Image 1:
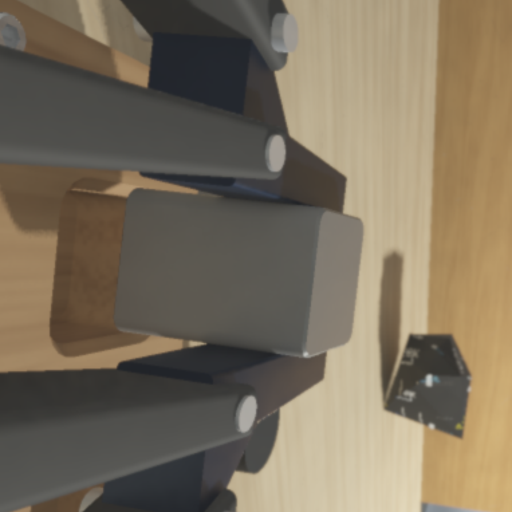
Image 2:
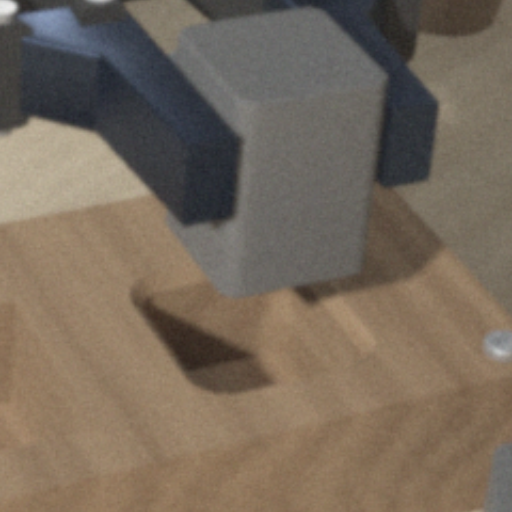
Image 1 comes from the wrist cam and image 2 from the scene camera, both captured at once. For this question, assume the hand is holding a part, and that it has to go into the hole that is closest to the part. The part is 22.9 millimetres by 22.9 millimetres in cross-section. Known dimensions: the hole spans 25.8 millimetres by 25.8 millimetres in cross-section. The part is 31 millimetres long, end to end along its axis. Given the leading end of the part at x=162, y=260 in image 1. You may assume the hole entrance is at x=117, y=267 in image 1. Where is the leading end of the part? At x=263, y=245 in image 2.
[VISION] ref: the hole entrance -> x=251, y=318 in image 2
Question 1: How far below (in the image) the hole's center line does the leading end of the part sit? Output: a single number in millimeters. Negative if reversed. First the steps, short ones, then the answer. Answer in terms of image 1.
Leading end at x=162, y=260, hole at x=117, y=267
Gap along the axis ≈ 10.4 mm
Pushed straight in, it lands at x=106, y=253
Its miss has a component of 12.3 px up in the image
Scale that way ≈ 5.7 px/mm
Offset = 12.3 / 5.7 = 2.2 mm
Final answer: -2.2
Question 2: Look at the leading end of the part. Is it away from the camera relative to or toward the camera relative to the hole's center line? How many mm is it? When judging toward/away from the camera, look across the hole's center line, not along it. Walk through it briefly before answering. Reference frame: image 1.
Image 1: leading end at x=162, y=260, hole at x=117, y=267
Image 2: leading end at x=263, y=245, hole at x=251, y=318
Let g be the gap along the axis, d the offset away from image 1's camera, and s the offset downward in image 1
s ≈ -2.2 mm
In image 1 it looks 6.7 mm out along the axis: 0.82 g + 0.57 d + 0.01 s = 6.7
In image 2 it looks 10.7 mm out along the axis: 0.81 g - 0.54 d - 0.26 s = 10.7
Solving: g = 10.4 mm, d = -3.2 mm
Final answer: 3.2 mm toward
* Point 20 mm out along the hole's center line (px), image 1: x=223, y=280
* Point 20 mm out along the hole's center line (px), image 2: x=264, y=204
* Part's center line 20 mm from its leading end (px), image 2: x=275, y=125
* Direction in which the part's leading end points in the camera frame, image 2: [-0.07, 0.85, 0.52]
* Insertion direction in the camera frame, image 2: [-0.09, 0.83, 0.55]
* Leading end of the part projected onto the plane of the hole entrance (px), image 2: x=257, y=303
